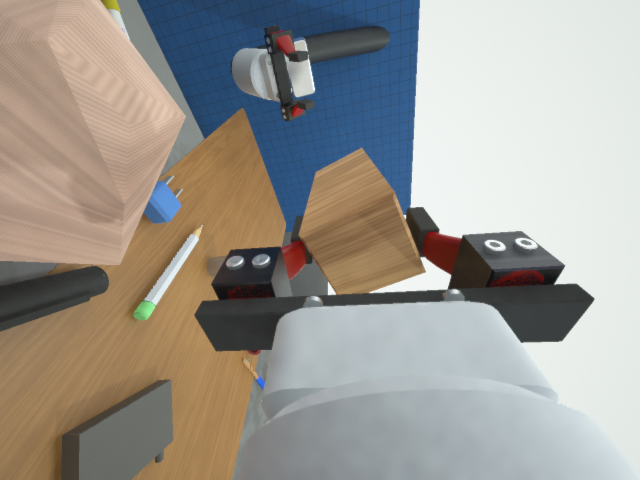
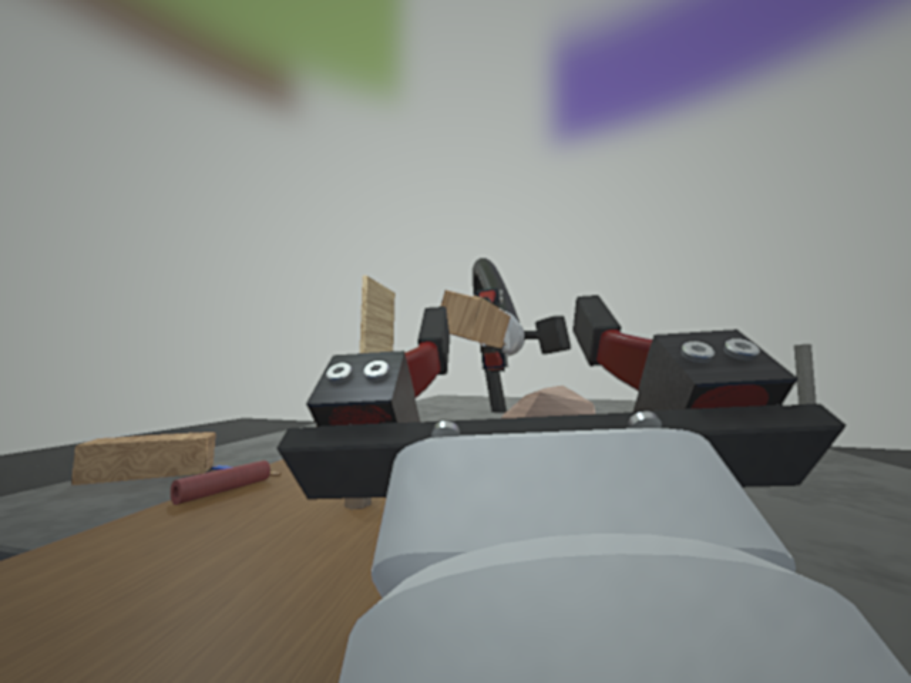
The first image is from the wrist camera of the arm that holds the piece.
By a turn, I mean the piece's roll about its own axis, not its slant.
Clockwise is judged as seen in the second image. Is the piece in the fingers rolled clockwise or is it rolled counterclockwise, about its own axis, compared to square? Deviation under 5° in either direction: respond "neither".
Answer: clockwise
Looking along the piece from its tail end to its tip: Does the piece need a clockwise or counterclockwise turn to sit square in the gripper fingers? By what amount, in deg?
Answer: clockwise, 23°
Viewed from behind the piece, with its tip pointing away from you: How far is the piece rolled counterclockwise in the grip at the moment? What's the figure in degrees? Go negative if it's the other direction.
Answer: 23
